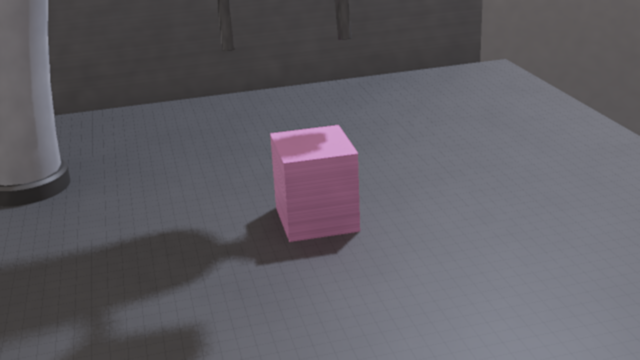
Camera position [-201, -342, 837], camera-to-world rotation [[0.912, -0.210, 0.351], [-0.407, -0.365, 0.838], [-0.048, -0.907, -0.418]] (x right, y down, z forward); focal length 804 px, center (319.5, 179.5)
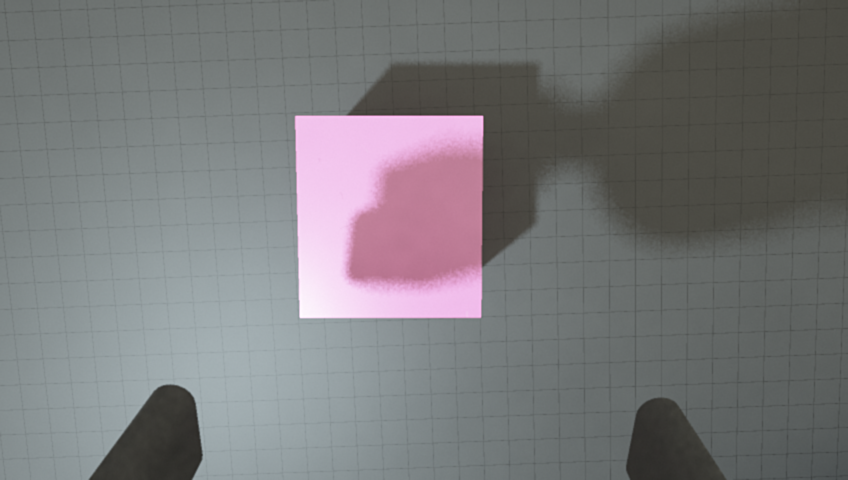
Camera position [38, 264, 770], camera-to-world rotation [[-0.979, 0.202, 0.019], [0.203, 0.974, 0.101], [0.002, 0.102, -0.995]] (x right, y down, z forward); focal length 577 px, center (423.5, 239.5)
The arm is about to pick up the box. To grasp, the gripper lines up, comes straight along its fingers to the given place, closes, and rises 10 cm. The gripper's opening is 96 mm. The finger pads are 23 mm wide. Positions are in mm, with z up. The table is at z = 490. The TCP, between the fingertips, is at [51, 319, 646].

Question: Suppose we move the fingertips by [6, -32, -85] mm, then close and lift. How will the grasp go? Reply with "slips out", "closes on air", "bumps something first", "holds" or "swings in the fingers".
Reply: holds

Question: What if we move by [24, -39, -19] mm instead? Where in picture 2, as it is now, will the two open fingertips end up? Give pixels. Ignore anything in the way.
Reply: [95, 267] and [480, 278]

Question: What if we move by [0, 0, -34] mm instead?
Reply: [246, 375] and [586, 384]
